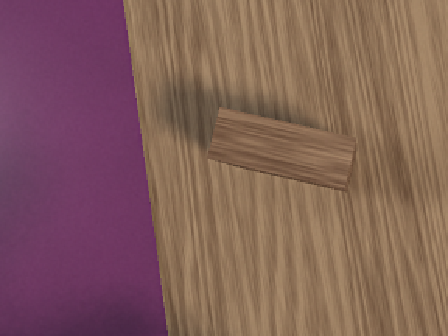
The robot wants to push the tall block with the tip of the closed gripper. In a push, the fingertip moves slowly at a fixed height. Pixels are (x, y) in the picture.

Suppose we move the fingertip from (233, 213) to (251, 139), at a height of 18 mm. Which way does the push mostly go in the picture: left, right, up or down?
up

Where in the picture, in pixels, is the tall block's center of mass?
(290, 153)

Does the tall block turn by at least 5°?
Yes
